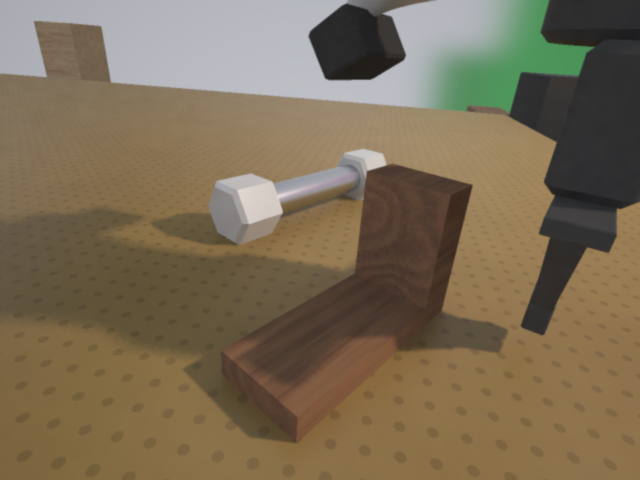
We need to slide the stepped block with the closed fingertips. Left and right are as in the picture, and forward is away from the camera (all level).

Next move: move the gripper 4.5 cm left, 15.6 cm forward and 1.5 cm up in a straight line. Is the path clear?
Yes.
